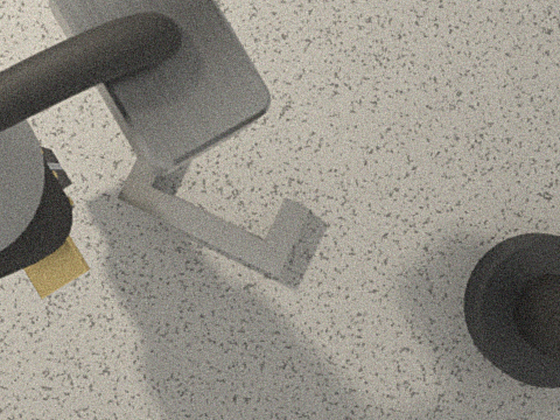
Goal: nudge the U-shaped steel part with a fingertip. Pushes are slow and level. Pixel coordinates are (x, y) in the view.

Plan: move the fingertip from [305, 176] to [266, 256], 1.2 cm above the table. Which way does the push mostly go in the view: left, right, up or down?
down

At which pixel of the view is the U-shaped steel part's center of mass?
[209, 213]

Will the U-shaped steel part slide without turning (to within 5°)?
No
